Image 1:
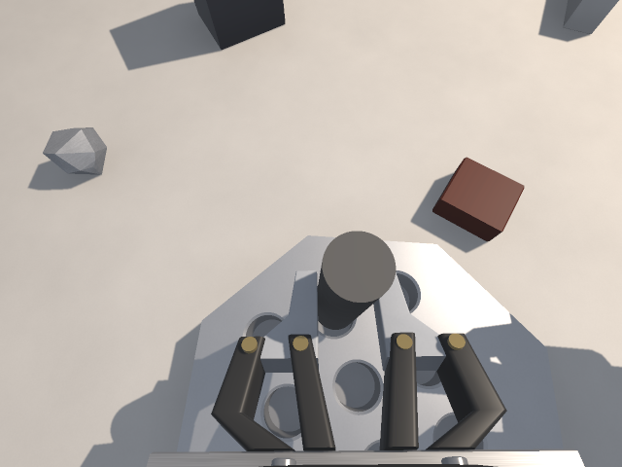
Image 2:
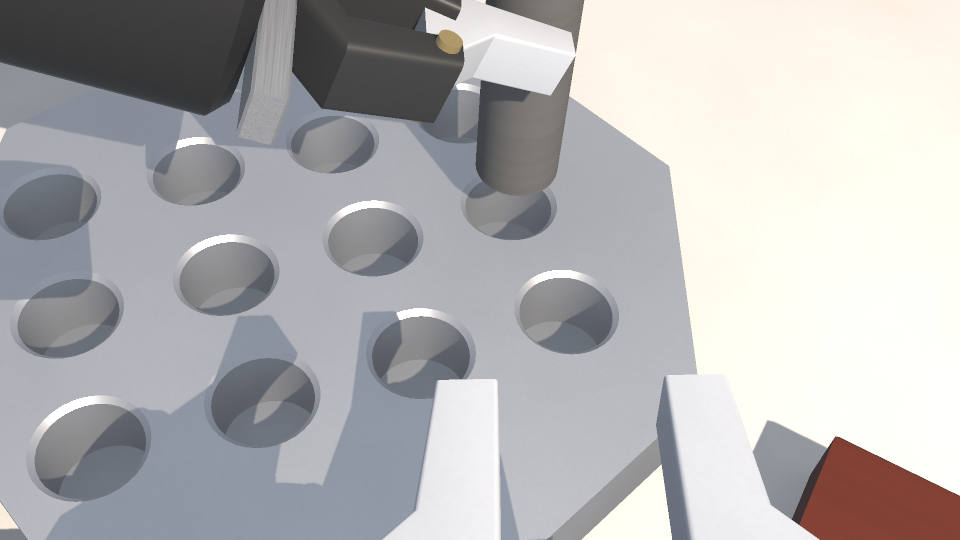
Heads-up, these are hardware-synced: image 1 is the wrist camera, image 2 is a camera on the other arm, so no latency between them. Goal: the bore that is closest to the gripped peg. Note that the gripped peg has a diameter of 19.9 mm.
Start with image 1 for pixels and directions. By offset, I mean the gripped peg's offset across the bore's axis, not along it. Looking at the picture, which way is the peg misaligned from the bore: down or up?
Up
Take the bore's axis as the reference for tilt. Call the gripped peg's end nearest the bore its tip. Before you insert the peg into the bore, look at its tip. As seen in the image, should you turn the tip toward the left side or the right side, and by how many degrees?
The right side, 2 degrees
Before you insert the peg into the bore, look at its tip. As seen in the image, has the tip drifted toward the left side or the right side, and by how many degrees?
The left side, 2 degrees
